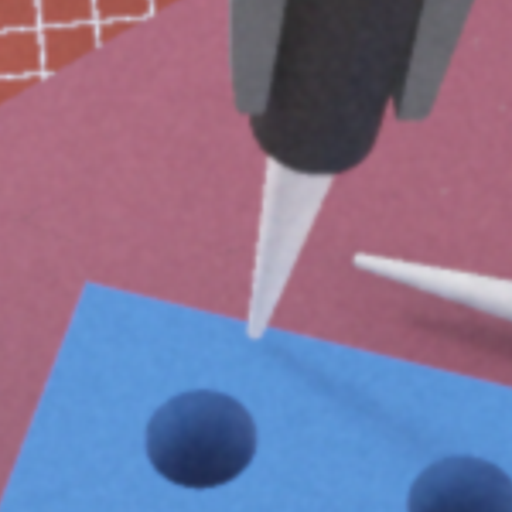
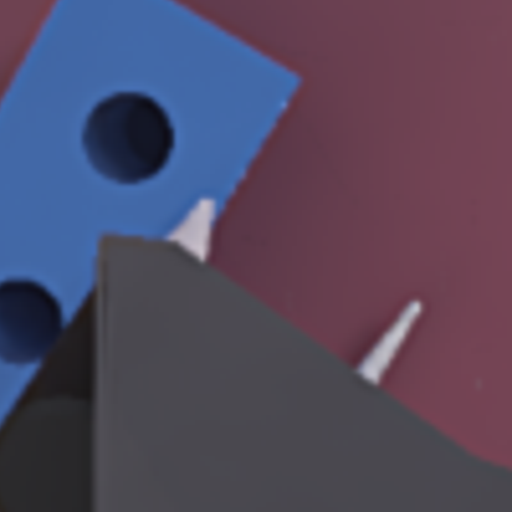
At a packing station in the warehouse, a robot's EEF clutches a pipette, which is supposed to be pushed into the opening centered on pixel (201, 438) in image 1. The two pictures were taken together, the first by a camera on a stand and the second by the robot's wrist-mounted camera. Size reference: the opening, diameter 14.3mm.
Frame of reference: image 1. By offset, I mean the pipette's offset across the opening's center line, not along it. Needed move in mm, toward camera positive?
14 mm
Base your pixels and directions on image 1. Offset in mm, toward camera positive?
-14 mm
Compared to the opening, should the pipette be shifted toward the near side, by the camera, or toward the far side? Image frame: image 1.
Toward the near side, 14 mm.
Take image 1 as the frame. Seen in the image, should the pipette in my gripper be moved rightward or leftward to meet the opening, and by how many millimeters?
Leftward, 8 mm
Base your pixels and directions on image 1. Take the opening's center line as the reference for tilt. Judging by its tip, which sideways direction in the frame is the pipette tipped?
Left
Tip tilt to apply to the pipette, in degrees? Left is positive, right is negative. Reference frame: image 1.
-9°
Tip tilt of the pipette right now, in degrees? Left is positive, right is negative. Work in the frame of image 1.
+9°
